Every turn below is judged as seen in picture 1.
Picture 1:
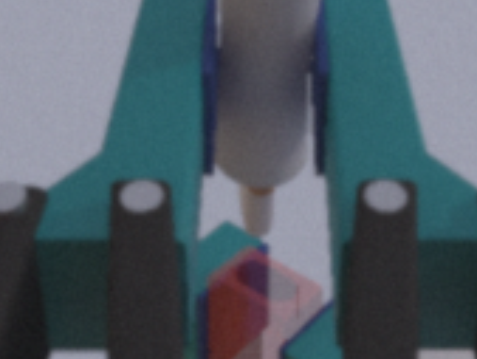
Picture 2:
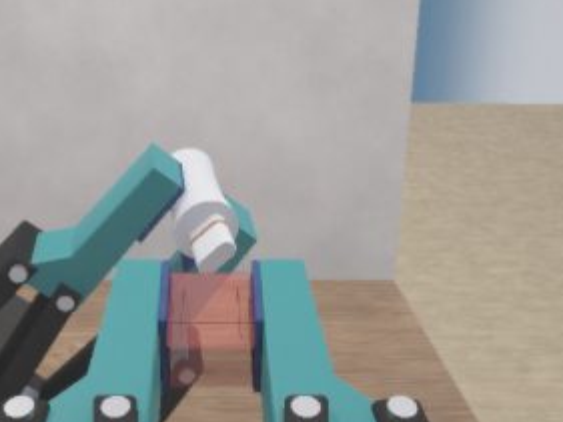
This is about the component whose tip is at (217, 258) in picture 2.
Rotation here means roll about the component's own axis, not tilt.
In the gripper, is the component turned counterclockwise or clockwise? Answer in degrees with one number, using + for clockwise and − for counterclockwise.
-10
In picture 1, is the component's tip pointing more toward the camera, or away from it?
away
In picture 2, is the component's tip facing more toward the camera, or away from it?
toward
